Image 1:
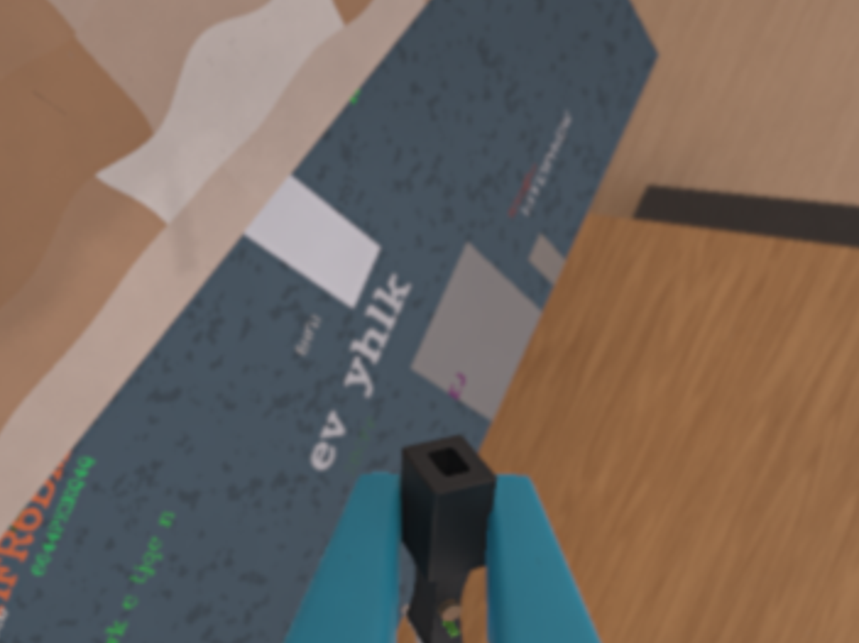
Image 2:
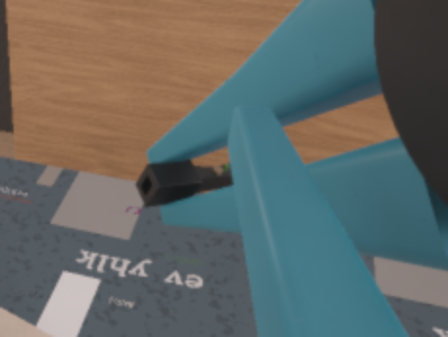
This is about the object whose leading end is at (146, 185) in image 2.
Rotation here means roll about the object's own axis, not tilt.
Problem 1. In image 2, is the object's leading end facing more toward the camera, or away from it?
toward

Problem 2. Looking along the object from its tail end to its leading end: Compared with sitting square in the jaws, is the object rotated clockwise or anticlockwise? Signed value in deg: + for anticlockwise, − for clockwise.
-26

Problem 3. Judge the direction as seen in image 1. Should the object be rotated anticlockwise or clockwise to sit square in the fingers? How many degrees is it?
26° clockwise

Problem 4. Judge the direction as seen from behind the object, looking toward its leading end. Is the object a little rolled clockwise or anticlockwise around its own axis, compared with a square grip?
clockwise

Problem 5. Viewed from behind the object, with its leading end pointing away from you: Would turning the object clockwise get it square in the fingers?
no
